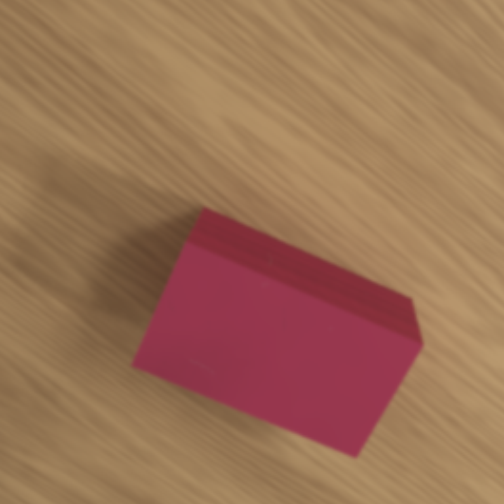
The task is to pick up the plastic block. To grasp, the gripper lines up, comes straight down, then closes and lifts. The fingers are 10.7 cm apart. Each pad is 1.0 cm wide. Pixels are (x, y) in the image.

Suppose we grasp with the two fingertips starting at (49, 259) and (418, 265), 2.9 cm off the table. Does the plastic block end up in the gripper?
No
